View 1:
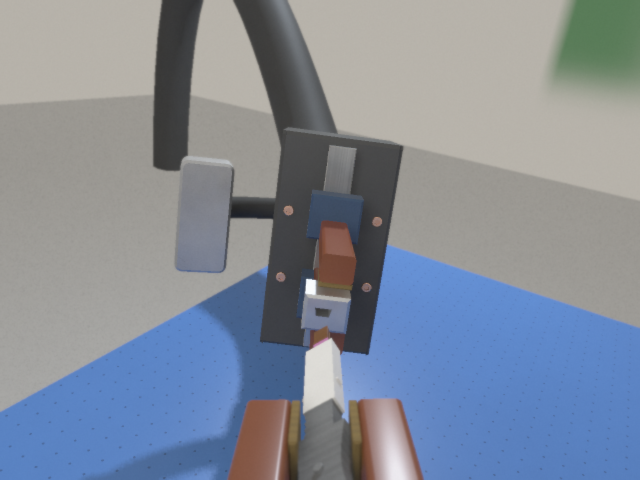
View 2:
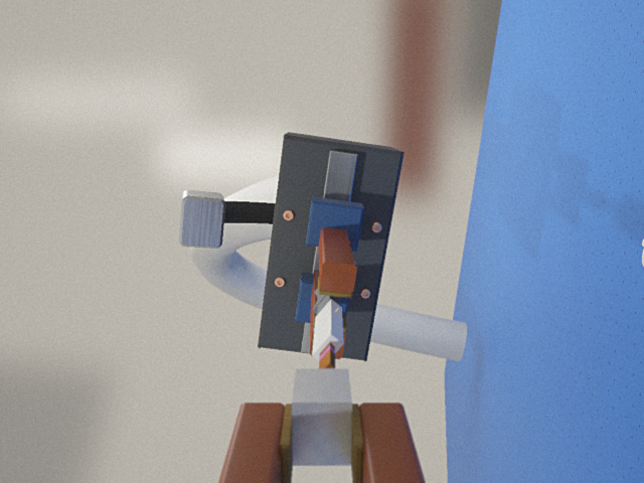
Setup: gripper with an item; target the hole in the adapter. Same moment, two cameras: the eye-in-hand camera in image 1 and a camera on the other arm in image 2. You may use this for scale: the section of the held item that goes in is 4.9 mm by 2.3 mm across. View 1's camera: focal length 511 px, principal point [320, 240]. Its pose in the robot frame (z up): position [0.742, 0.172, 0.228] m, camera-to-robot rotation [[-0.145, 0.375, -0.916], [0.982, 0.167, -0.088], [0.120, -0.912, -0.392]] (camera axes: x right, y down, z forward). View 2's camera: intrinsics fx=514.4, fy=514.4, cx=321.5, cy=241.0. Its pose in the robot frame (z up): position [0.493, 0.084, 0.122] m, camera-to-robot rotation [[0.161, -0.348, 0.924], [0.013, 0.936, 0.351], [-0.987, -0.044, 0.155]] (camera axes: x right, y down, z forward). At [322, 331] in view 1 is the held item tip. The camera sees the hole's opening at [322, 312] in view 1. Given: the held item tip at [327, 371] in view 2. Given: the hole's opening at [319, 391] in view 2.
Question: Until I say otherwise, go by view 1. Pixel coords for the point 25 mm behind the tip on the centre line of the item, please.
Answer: [323, 372]
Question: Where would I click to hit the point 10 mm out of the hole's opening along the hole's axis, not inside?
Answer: [323, 324]
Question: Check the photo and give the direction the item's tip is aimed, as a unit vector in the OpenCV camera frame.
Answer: [0.00, -0.26, 0.97]
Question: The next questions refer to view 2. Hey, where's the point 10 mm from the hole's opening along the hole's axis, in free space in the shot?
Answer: [319, 372]
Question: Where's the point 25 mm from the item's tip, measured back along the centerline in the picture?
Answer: [328, 333]
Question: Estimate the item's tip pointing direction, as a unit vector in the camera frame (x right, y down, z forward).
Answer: [-0.02, 0.22, -0.97]
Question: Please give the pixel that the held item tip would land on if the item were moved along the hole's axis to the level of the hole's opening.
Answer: [327, 391]
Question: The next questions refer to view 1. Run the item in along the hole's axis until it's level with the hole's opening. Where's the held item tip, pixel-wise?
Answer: [322, 318]
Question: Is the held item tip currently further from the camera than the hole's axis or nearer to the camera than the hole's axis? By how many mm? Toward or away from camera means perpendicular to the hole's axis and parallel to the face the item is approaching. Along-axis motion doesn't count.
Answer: 2 mm further
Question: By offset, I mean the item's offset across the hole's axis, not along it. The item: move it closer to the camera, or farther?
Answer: Closer
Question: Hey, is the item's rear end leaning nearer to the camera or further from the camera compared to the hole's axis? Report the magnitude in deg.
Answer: 1° further
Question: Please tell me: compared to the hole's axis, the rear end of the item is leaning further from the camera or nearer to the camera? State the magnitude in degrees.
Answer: 1° further
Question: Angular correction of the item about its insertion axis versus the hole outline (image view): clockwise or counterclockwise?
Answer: clockwise
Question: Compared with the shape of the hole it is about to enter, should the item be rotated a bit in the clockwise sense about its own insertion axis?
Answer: Yes
